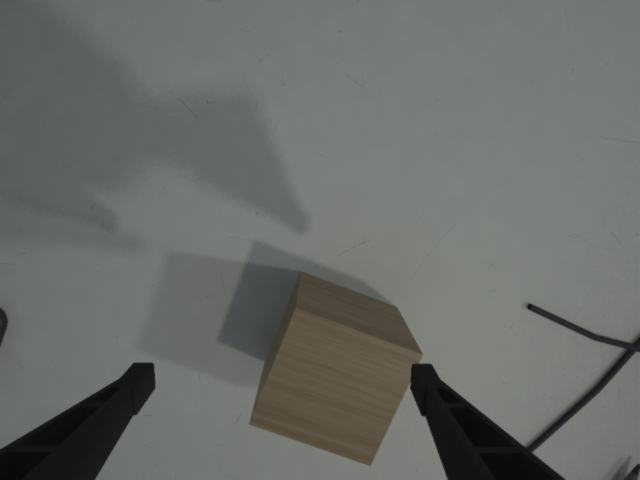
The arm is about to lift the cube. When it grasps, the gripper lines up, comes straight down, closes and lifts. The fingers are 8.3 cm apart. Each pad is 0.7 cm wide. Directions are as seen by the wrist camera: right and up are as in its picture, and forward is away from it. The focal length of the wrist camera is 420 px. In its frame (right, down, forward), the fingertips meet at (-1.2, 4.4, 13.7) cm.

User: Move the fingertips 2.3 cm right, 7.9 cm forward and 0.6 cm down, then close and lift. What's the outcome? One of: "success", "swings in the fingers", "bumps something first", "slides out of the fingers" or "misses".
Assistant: success

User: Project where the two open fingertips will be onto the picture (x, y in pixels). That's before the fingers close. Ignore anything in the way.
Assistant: (260, 336) and (422, 337)

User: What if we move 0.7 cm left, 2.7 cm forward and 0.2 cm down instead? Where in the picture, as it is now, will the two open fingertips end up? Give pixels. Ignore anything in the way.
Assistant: (164, 358) and (376, 359)

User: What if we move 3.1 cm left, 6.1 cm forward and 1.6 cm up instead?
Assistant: (140, 299) and (316, 300)
